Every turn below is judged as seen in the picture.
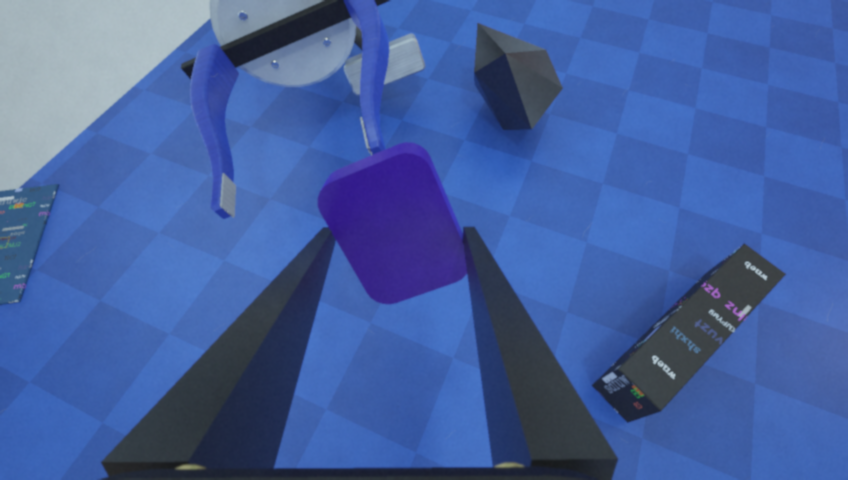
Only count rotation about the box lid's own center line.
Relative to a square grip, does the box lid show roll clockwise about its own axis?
No
